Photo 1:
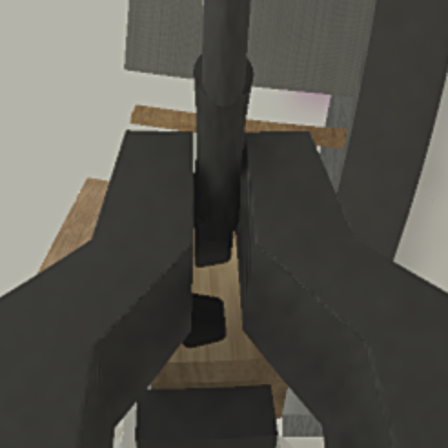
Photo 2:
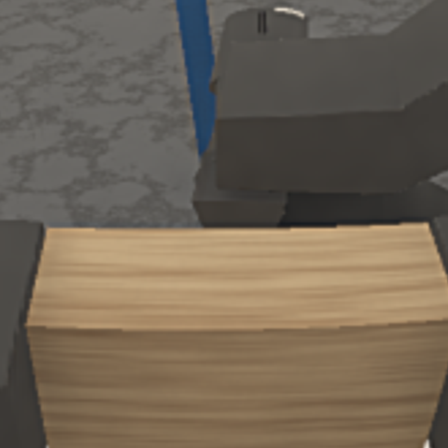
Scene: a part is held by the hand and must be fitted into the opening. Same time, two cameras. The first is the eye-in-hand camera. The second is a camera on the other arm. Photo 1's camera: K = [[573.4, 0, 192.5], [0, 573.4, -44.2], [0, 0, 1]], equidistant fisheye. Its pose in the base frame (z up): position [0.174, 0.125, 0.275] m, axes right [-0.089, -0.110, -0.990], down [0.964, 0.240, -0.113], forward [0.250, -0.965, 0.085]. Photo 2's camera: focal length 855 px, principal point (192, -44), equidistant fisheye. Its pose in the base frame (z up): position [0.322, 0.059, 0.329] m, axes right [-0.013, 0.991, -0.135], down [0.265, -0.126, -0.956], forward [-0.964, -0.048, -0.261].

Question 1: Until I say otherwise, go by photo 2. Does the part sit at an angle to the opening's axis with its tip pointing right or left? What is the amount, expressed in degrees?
left, 7°

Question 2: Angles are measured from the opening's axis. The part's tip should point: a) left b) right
b

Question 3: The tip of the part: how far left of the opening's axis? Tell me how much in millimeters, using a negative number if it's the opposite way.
+6.5

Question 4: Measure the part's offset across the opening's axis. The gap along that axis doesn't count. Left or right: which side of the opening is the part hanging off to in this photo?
left

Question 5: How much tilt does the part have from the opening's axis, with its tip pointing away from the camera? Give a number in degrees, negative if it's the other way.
-3

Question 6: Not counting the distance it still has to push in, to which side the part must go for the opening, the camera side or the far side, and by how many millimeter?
To the camera side, 0.9 mm.

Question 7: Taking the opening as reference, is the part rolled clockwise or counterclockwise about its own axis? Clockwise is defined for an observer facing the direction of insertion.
clockwise

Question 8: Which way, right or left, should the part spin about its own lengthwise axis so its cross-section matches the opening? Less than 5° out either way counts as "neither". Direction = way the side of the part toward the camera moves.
neither

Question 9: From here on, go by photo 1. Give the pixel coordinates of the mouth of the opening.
(203, 318)

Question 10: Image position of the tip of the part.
(213, 242)

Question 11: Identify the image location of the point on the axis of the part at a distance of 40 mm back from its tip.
(226, 22)

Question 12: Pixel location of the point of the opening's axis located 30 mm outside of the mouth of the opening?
(203, 174)

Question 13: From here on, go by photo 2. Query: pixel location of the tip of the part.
(239, 219)

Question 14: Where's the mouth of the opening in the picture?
(304, 273)

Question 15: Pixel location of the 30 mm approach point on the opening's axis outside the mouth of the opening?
(280, 123)

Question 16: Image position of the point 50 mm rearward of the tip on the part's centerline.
(264, 40)

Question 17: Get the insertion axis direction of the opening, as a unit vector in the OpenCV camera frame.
[0.00, 0.36, -0.93]

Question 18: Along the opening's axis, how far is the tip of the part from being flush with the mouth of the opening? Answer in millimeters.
11.7 mm

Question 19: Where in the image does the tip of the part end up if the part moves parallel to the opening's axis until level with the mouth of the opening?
(244, 287)

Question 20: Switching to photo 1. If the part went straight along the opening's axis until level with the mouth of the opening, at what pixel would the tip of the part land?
(212, 291)

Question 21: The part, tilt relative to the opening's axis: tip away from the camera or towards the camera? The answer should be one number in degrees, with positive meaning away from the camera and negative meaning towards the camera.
+8

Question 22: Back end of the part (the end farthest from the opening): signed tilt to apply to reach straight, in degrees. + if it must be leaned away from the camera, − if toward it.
8°
